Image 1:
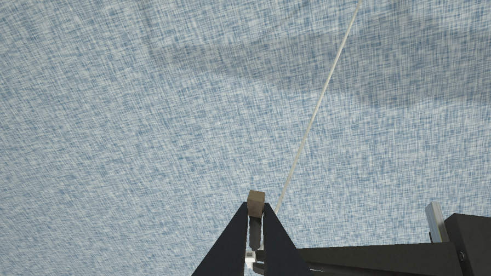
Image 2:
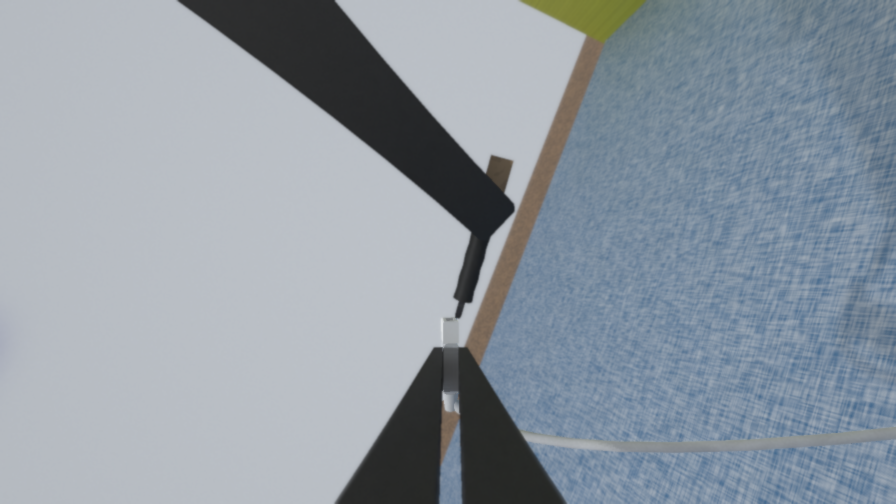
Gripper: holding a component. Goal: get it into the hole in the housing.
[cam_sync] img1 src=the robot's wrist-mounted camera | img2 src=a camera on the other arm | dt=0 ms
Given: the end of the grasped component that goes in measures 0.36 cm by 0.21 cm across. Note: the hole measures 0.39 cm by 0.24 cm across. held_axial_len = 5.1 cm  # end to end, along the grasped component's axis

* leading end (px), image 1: (254, 250)
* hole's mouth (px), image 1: (249, 254)
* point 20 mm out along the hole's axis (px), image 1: (246, 244)
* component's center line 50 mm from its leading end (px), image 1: (256, 197)
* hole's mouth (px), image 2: (449, 319)
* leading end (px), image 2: (457, 317)
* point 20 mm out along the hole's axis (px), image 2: (449, 257)
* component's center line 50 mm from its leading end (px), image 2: (501, 161)
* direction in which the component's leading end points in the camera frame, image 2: [-0.26, 0.95, 0.17]
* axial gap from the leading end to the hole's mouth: 1 mm
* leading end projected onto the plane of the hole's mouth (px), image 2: (457, 321)
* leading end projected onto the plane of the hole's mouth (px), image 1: (254, 251)
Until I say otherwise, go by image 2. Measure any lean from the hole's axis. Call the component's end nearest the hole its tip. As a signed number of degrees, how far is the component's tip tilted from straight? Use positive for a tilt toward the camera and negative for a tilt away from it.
-4°
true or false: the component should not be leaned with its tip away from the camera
true
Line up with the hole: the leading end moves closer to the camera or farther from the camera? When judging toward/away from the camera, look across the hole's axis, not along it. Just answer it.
farther
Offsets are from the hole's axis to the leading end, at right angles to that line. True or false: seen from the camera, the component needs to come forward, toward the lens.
False
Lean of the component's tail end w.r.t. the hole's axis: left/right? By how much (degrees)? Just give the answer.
right, 16°
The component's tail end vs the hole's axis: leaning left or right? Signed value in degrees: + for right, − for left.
16
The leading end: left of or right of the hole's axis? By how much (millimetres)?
right, 2 mm
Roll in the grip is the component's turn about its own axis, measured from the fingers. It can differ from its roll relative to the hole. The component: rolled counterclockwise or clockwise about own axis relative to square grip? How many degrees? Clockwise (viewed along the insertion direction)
Can't tell exactly from this view: somewhere between 19° clockwise and 22° counterclockwise. A closer look or another angle would help.
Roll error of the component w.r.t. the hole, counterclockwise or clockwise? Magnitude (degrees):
Hard to tell from this view: probably between 21° clockwise and 20° counterclockwise. A closer look or another angle would help.
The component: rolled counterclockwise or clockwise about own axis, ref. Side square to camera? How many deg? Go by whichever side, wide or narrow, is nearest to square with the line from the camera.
Can't tell exactly from this view: somewhere between 37° clockwise and 5° counterclockwise. A closer look or another angle would help.
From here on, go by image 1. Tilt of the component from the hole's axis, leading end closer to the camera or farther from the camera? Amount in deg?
closer, 13°
